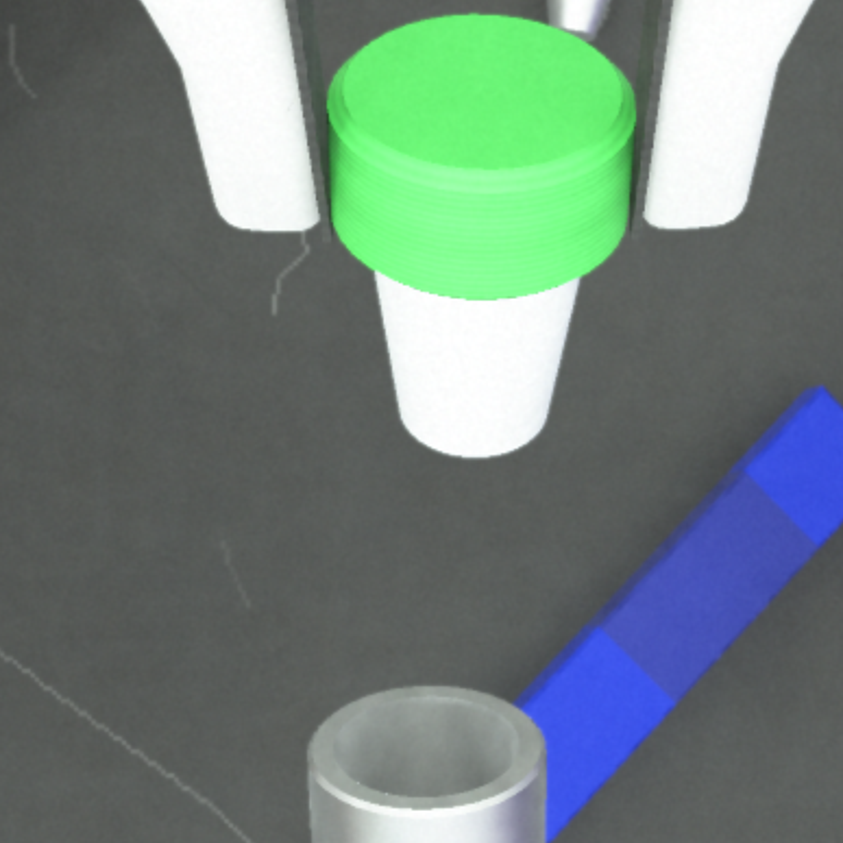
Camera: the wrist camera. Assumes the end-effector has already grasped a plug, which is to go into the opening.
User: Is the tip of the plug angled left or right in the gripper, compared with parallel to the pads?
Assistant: left

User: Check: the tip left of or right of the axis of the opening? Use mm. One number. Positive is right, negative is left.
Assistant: 3.9

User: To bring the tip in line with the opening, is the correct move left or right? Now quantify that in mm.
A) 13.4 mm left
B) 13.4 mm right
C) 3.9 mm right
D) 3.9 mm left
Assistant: D

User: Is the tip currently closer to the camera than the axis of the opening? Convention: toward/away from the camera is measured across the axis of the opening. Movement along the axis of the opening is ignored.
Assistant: yes

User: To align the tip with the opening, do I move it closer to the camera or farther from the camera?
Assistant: farther

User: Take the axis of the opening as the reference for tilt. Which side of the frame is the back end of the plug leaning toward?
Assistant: Right

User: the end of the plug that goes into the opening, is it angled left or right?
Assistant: left

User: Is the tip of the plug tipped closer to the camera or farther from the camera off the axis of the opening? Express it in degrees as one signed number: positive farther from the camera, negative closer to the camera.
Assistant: 18

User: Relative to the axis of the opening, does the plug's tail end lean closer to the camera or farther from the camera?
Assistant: closer
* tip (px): [473, 406]
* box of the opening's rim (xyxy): [333, 696, 519, 797]
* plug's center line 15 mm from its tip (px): [478, 233]
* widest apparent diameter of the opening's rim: 186 px
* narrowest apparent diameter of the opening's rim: 100 px
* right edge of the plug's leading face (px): [547, 406]
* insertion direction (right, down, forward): [0.00, 0.89, 0.46]
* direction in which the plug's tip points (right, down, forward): [-0.04, 0.70, 0.71]
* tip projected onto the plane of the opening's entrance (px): [477, 749]
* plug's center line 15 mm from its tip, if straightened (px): [471, 201]
